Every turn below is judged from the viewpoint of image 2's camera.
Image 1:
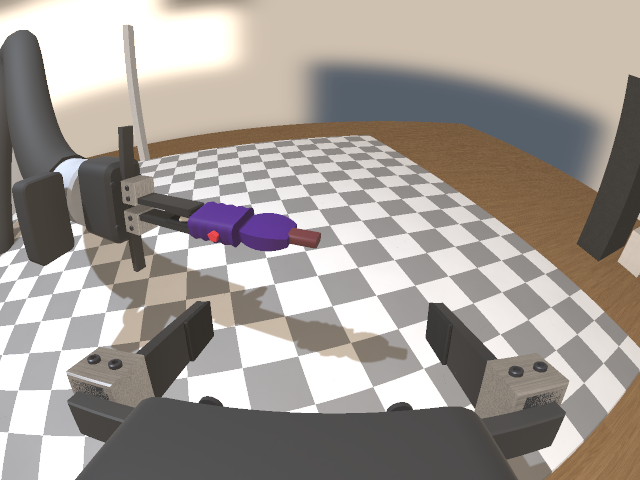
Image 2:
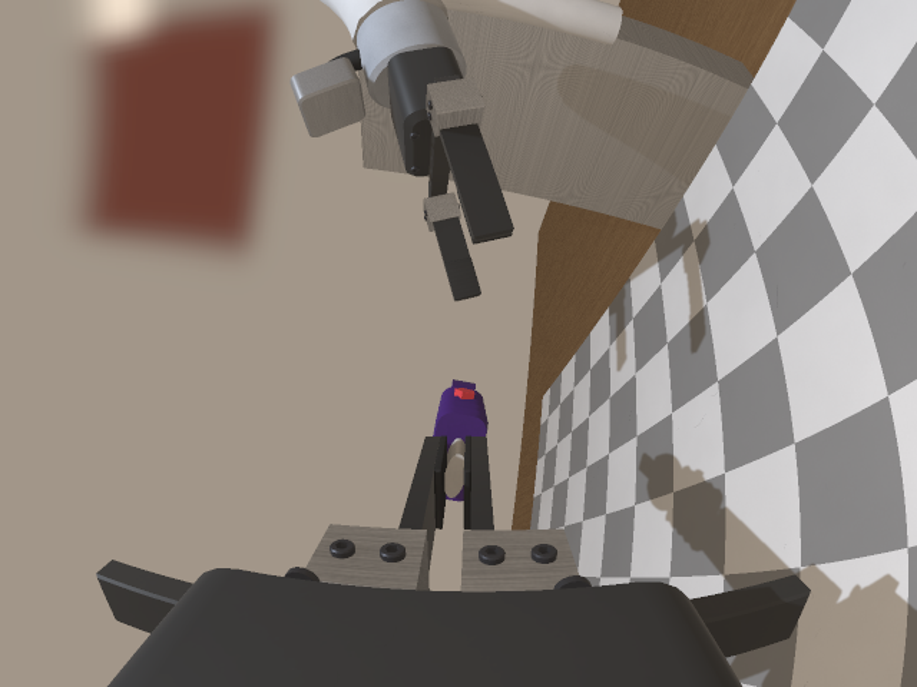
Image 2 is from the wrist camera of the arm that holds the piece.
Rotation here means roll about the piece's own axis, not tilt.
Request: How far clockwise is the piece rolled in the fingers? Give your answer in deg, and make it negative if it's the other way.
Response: 10.6
